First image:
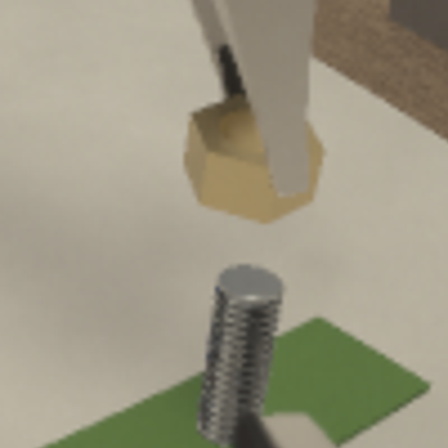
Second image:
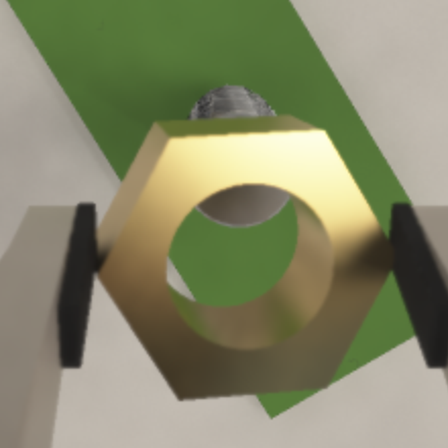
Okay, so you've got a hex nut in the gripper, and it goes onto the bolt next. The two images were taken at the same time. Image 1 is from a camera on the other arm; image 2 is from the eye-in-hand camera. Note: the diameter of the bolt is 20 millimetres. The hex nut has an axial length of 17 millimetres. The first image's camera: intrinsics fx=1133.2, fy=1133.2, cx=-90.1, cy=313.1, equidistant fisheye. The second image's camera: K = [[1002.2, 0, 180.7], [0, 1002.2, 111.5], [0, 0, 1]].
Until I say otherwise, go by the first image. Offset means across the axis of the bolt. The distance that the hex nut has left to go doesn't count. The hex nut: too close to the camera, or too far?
Too far

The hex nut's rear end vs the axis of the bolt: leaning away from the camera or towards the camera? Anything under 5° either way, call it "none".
Towards

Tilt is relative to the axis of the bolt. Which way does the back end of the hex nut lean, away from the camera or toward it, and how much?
Toward the camera, 9 degrees.

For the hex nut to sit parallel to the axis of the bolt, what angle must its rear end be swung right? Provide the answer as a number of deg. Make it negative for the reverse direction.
-3

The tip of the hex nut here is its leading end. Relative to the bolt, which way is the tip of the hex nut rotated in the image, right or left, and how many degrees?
Left, 3 degrees
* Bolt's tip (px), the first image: (250, 281)
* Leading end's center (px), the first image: (247, 183)
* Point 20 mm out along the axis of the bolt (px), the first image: (259, 218)
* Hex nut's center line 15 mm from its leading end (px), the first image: (256, 137)
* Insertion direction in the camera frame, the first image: [0.03, 0.84, 0.54]
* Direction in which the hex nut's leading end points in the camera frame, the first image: [0.03, 0.75, 0.67]
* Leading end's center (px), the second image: (225, 233)
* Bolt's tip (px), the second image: (239, 171)
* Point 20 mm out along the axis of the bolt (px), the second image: (244, 194)
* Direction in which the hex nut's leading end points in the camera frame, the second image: [-0.14, -0.11, 0.98]
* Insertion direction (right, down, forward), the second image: [0.02, -0.11, 0.99]
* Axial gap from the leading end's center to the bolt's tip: 28.9 mm
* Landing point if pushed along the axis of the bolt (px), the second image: (221, 193)
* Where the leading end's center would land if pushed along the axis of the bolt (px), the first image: (235, 276)

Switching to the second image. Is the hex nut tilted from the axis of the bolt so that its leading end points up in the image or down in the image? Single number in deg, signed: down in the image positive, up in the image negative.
0
